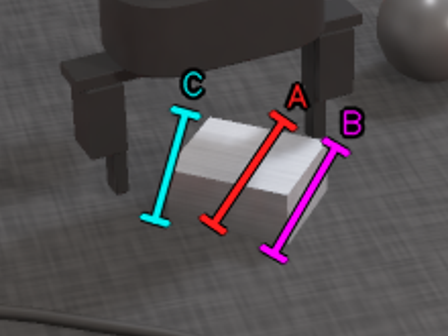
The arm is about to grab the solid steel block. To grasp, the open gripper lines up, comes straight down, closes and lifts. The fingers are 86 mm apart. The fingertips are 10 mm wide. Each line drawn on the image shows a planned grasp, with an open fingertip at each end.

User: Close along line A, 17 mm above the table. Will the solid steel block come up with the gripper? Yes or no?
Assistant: Yes
